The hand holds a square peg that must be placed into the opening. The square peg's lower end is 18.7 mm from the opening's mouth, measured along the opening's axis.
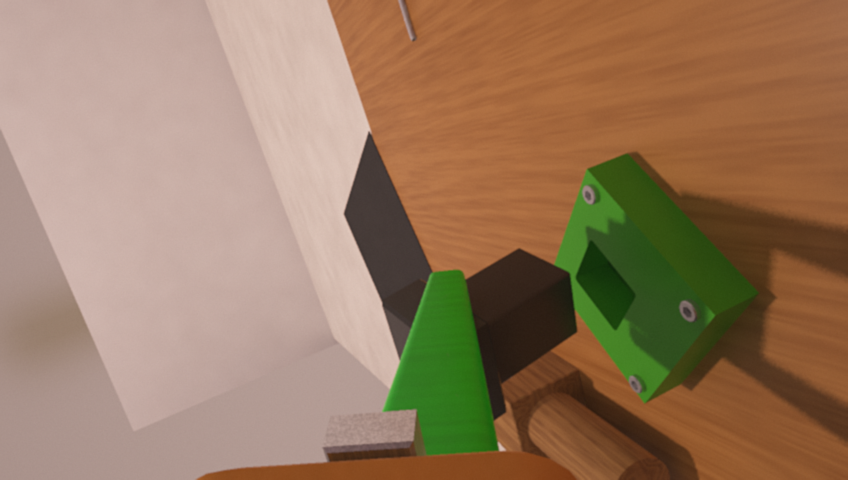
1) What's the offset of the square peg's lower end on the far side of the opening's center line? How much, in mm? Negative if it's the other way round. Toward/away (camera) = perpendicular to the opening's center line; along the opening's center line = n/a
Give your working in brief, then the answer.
Tip at (548, 288), opening at (603, 286)
Gap along the axis ≈ 18.7 mm
Pushed straight in, it lands at (598, 266)
Its miss has a component of 3.9 px nearer to the camera
Scale that way ≈ 1.59 px/mm
Offset = 3.9 / 1.59 = 2.5 mm
=> -2.5

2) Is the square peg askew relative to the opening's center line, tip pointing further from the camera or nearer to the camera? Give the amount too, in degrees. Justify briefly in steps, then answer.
If it were straight, the square peg would be seen about 65° from end-on
It's seen about 60° from end-on
Its rear end leans 65 - 60 = 5° nearer to the camera, so its tip points further from the camera
=> 5 degrees further

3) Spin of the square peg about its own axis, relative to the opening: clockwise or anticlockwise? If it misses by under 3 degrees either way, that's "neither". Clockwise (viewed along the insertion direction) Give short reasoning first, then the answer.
Across its tip, its midline runs from (544, 260) to (553, 315)
Matched to the opening, that would run from (556, 269) to (541, 306)
So it's rolled about 28° anticlockwise
=> anticlockwise
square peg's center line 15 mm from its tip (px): (512, 311)
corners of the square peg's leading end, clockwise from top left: (521, 248), (570, 272), (577, 329), (530, 302)
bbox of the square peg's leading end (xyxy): [521, 248, 577, 329]
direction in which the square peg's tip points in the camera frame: [0.81, -0.44, 0.38]
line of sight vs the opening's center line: 61 degrees
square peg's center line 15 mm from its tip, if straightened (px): (507, 307)
